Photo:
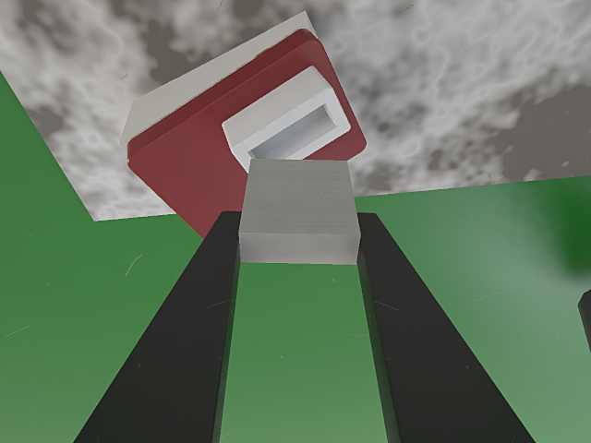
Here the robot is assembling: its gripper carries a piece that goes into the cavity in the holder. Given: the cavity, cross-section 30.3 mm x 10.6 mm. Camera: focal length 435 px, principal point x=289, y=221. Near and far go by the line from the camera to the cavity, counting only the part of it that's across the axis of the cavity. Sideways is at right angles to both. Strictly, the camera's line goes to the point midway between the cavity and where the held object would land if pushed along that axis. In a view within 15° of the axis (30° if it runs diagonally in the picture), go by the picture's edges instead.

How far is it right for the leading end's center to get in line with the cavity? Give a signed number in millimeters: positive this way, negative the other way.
3.8

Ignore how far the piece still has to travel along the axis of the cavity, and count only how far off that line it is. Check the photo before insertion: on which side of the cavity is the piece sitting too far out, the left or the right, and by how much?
The left, 3.8 mm

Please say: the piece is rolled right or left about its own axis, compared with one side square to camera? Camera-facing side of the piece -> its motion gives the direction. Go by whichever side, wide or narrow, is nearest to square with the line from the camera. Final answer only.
right

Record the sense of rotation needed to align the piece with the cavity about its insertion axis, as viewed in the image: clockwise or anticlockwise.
anticlockwise

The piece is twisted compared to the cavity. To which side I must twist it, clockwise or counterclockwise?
Counterclockwise

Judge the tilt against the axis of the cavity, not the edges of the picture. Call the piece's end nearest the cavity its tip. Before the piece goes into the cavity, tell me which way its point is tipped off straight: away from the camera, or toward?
Away

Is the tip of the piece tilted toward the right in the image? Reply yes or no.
yes

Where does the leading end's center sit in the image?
x=298, y=173

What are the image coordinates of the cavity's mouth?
x=292, y=139

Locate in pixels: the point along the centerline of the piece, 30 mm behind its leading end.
x=298, y=233

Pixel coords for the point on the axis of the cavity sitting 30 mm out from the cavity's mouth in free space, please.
x=322, y=190

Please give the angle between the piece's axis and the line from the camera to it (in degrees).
31°

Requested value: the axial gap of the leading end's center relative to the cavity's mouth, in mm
16.5 mm

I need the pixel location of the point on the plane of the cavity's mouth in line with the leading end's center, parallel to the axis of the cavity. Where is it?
x=284, y=146

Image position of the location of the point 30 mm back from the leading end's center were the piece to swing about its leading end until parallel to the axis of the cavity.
x=332, y=236
